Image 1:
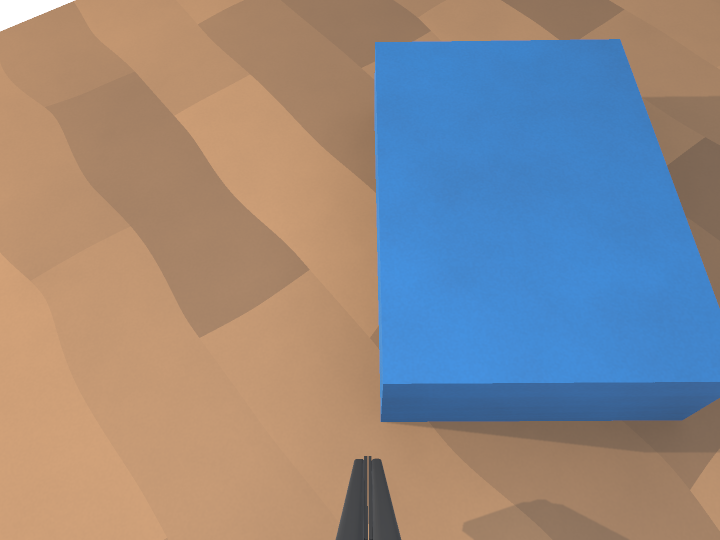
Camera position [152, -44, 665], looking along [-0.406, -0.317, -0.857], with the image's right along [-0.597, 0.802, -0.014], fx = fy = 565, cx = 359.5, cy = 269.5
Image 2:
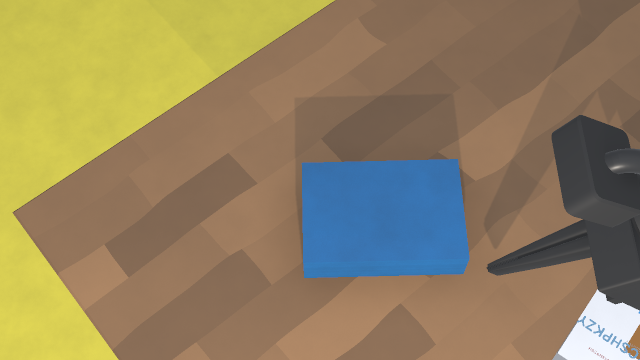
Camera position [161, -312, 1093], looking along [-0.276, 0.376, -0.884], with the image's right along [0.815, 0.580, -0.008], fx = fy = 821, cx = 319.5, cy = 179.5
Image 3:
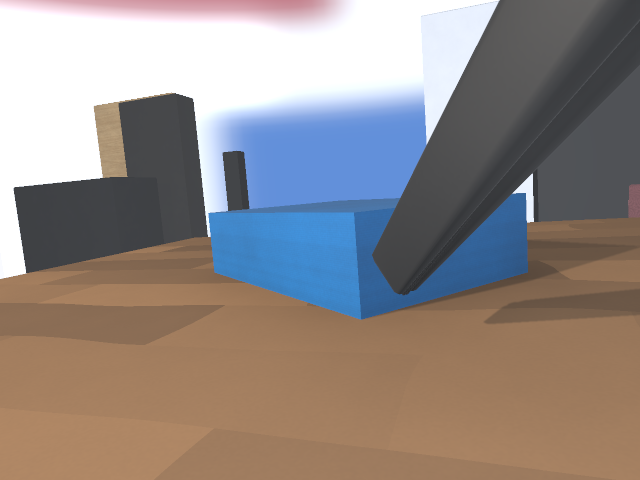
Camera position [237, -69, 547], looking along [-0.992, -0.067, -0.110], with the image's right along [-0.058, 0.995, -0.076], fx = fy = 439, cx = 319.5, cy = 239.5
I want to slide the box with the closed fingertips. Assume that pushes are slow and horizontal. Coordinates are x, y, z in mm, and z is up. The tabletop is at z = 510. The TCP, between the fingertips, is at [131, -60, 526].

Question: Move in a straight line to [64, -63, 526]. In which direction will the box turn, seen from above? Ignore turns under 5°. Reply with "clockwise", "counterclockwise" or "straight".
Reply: straight
